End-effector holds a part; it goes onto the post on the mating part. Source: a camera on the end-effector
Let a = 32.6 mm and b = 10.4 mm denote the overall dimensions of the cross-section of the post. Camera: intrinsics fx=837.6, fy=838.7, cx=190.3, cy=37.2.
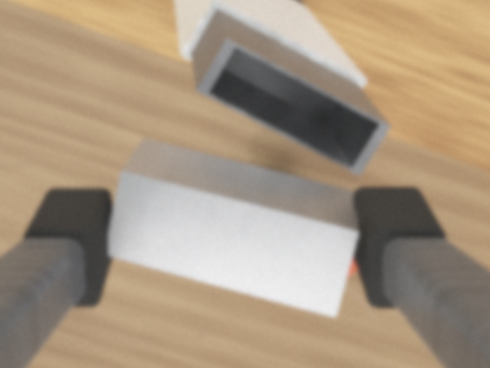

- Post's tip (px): [294, 108]
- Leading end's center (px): [238, 201]
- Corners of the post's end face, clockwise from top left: [226, 38], [391, 126], [359, 175], [196, 91]
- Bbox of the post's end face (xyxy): [196, 38, 391, 175]
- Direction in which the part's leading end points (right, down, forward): [0.15, -0.19, 0.97]
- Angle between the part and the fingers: 6 degrees
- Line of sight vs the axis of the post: 21 degrees
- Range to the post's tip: 14.4 cm
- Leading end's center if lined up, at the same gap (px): [298, 115]
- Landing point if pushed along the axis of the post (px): [236, 192]
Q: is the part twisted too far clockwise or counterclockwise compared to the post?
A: counterclockwise
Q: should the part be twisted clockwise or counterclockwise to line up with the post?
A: clockwise
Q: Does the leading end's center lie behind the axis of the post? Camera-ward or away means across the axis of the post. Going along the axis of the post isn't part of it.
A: Yes
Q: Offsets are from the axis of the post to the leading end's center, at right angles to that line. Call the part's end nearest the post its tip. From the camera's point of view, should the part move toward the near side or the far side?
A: Toward the near side.
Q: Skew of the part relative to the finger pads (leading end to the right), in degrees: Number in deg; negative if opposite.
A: 6
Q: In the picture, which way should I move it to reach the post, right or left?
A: right
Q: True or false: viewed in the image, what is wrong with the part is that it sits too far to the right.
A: False
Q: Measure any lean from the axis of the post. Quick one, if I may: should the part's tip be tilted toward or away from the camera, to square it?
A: Toward
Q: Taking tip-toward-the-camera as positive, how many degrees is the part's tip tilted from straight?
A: -6 degrees
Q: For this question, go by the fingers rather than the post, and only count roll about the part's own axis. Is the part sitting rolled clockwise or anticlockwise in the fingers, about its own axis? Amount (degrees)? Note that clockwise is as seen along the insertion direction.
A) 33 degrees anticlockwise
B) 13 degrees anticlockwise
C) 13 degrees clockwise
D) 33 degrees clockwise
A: C
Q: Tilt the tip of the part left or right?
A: Left
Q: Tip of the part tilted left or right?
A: Right
